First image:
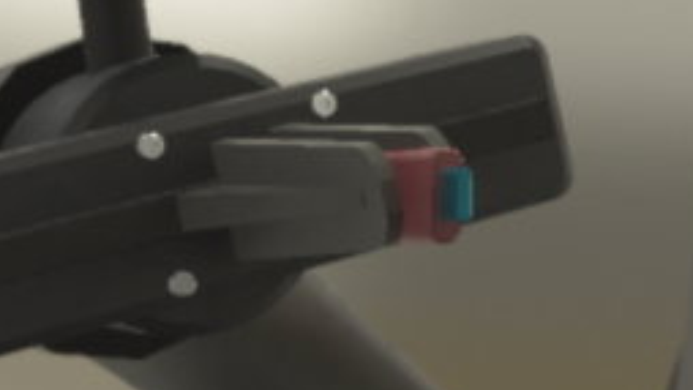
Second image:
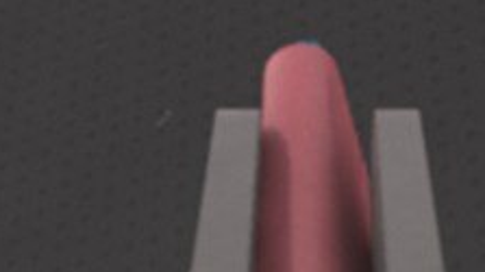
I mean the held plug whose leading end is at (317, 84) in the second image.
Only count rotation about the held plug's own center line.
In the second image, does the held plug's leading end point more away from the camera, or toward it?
Away
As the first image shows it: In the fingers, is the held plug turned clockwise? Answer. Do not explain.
Yes
